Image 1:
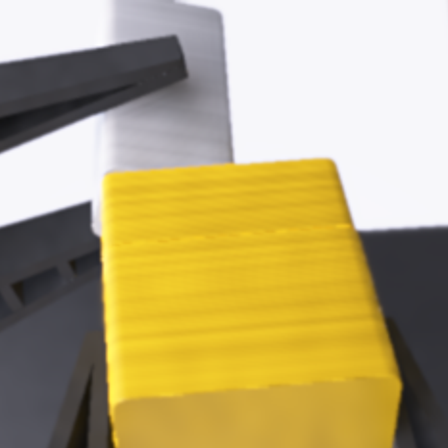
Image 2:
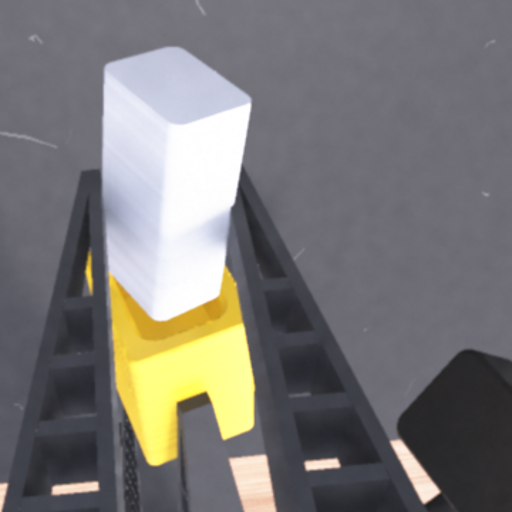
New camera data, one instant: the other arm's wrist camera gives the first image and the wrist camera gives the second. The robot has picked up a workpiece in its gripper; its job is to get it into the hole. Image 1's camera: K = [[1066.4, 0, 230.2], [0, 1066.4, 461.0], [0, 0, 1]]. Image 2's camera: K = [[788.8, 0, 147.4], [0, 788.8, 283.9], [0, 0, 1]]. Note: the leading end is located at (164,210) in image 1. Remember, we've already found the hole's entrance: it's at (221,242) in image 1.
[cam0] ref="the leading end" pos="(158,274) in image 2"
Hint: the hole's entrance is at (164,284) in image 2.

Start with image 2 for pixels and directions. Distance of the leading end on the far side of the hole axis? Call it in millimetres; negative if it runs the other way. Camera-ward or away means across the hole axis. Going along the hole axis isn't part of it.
-7.3
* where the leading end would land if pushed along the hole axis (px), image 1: (169,264)

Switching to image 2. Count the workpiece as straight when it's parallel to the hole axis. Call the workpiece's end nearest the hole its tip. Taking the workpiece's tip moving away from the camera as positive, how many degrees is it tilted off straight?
-6°
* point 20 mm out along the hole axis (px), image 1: (206,153)
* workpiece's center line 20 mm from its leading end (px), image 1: (160,108)

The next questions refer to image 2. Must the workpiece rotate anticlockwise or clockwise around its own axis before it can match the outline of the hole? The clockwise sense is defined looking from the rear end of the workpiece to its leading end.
clockwise
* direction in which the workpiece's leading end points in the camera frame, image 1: [0.06, 0.87, -0.50]
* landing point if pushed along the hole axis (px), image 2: (164,316)
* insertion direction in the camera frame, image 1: [0.11, 0.76, -0.64]
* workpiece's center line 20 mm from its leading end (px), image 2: (167,177)

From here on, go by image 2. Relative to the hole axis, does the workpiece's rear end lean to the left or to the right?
right

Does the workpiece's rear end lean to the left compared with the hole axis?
no

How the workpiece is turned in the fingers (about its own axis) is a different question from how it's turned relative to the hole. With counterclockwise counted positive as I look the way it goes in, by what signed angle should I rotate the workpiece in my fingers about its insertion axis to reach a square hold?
-30°

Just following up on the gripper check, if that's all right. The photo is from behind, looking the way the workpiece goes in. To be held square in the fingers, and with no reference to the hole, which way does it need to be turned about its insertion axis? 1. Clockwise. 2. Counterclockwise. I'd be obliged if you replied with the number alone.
1

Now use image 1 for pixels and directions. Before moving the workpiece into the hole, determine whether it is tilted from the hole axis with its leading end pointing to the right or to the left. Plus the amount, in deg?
4 degrees left

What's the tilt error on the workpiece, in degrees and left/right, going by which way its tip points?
4° left
